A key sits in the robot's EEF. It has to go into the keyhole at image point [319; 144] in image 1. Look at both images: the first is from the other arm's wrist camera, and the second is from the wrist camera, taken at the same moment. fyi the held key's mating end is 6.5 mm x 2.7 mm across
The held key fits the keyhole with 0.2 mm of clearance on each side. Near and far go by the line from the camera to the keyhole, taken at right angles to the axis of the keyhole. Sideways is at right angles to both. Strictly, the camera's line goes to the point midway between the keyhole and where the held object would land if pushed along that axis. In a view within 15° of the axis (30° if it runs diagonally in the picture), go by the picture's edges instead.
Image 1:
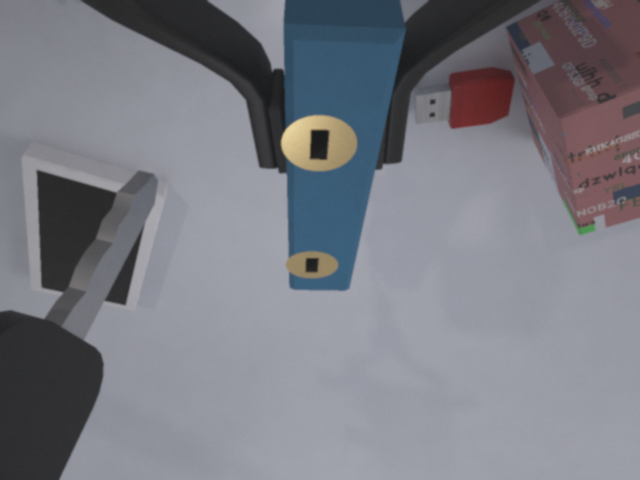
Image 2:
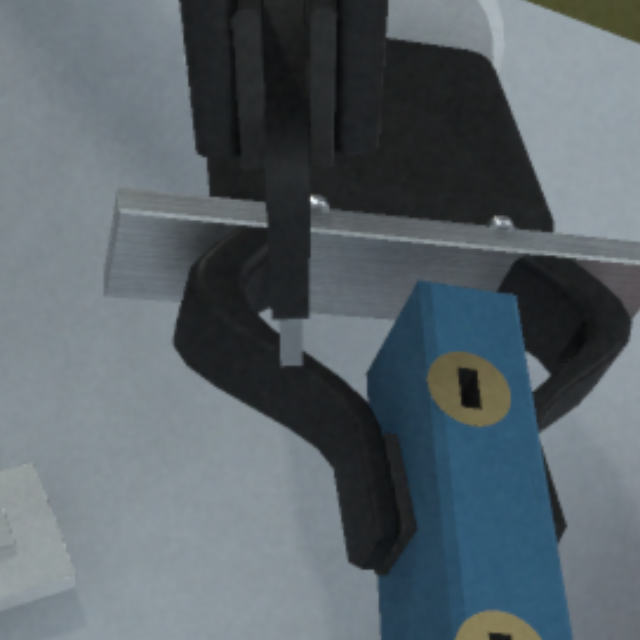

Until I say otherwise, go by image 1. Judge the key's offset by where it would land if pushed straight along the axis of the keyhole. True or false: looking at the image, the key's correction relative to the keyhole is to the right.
True
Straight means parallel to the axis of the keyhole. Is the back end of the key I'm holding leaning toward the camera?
No.
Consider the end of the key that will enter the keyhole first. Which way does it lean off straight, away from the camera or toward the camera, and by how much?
Toward the camera, 9.1°
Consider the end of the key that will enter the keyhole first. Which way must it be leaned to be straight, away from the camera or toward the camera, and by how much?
Away from the camera, 9.1°
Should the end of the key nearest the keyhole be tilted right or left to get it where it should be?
left
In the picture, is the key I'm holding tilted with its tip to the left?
No
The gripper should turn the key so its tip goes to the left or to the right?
So the tip goes to the left.
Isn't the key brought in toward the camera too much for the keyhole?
No
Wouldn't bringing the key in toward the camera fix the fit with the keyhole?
Yes
